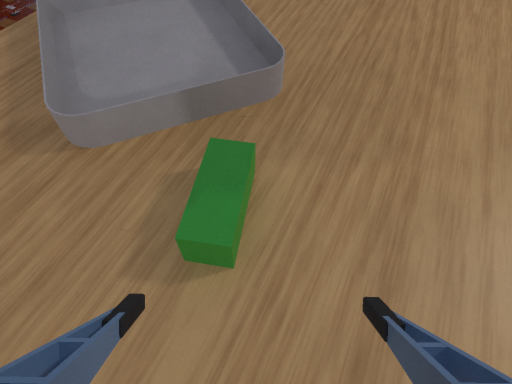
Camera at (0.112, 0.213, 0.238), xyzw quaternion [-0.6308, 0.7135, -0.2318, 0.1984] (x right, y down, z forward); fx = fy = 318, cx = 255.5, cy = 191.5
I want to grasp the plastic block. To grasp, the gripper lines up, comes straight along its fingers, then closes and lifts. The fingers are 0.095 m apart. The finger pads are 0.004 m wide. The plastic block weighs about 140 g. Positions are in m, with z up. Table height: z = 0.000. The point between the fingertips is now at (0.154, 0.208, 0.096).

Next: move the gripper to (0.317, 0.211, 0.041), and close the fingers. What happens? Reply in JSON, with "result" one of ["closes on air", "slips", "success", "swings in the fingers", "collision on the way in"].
{"result": "closes on air"}

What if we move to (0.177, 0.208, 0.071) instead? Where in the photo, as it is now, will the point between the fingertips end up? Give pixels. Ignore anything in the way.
(248, 273)

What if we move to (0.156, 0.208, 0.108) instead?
(253, 288)

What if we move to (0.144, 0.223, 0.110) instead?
(216, 321)

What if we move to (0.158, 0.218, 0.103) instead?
(229, 289)

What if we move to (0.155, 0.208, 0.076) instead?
(253, 311)

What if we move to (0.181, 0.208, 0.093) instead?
(247, 249)

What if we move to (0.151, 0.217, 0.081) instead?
(235, 320)

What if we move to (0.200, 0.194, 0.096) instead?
(268, 209)
